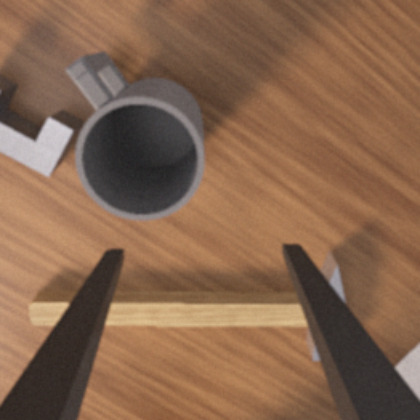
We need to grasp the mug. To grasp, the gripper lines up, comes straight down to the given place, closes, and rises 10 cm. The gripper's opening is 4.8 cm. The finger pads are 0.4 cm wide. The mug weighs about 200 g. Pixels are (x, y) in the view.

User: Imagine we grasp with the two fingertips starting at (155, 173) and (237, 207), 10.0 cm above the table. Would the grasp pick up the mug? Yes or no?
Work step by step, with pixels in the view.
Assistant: Way in: clear.
Between the pads: nothing. They close 0.6 cm short of it.
Answer: No
